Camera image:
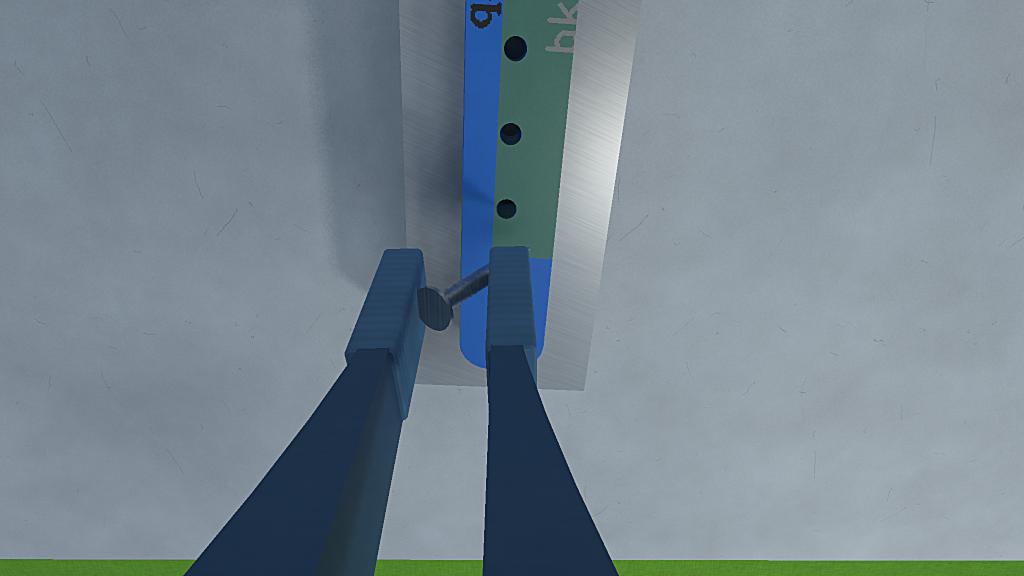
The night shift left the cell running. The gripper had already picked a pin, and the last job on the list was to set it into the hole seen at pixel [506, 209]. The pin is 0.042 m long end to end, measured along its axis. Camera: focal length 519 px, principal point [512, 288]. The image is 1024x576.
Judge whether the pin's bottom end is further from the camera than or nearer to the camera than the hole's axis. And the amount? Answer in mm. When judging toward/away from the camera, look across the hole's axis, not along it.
further, 9 mm
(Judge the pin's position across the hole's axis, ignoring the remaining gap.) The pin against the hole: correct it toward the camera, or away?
toward the camera
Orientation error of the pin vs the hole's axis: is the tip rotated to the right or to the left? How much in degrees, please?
right, 34°
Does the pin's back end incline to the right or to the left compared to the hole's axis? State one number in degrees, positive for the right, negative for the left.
-34
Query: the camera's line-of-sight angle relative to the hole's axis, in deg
17°
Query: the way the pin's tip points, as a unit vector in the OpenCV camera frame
[0.55, -0.38, 0.74]
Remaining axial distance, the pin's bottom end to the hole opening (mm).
10 mm
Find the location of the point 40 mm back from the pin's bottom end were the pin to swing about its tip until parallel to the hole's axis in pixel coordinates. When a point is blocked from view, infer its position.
[537, 317]
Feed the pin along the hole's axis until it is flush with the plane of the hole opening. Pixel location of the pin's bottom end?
[527, 236]
